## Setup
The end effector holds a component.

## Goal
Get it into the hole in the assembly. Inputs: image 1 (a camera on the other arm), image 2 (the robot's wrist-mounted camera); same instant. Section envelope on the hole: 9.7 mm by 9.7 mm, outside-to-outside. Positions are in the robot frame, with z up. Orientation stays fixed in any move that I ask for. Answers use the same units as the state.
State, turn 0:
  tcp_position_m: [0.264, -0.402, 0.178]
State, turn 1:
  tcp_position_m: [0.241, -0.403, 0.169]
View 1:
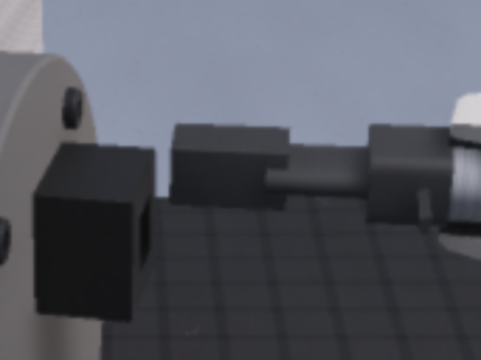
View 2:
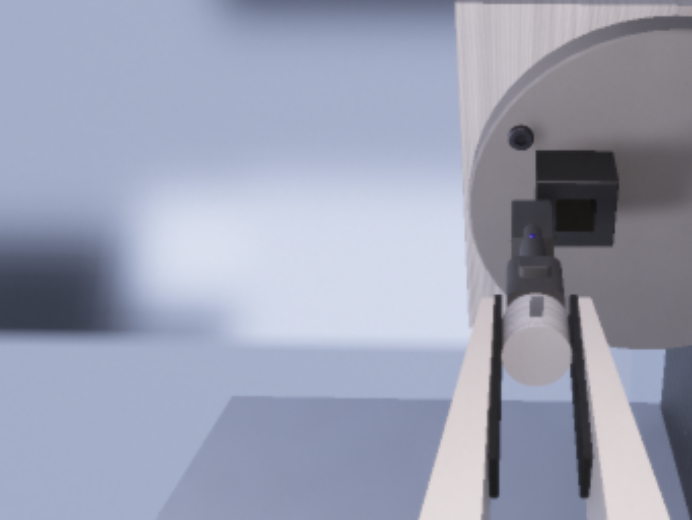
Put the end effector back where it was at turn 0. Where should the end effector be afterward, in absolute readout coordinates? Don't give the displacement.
[0.264, -0.402, 0.178]

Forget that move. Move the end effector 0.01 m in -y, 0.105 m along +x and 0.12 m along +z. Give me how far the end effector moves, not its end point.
[0.105, -0.010, 0.120]
